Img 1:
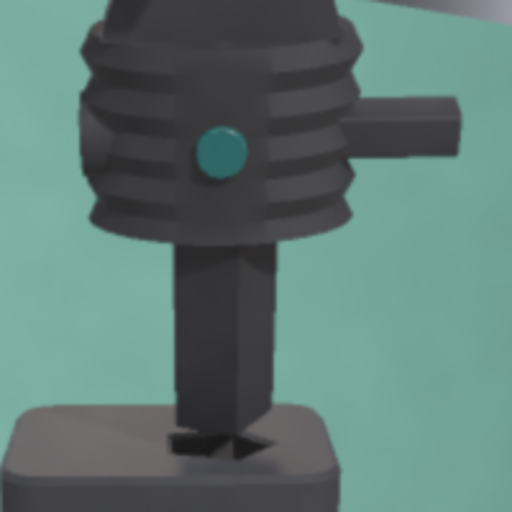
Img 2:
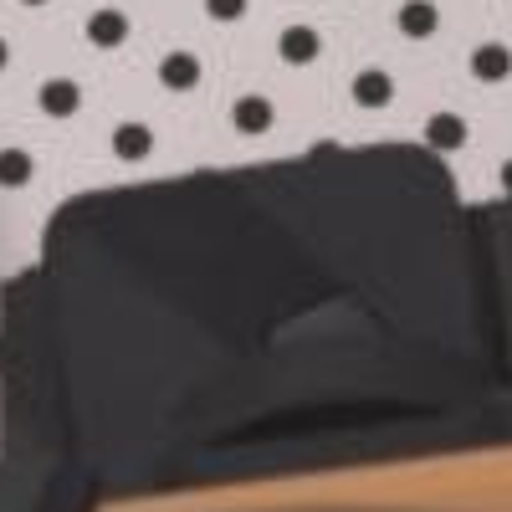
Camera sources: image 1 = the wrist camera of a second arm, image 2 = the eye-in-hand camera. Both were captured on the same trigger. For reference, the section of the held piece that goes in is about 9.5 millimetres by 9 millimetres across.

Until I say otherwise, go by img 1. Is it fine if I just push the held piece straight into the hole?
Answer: No. Tilt the held piece's tail end 16° further from the camera, pivoting on its tip. Then guide it straight in.
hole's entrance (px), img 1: (217, 443)
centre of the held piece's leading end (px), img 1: (219, 411)
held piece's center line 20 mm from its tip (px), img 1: (220, 204)
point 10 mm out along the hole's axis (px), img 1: (218, 336)
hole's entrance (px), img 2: (333, 362)
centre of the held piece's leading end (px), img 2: (333, 357)
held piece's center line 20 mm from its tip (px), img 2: (334, 427)
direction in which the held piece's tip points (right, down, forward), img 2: [-0.01, -0.28, 0.96]
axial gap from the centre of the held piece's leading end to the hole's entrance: 3.0 mm
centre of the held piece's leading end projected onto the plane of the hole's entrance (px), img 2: (335, 359)
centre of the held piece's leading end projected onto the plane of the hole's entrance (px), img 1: (218, 442)
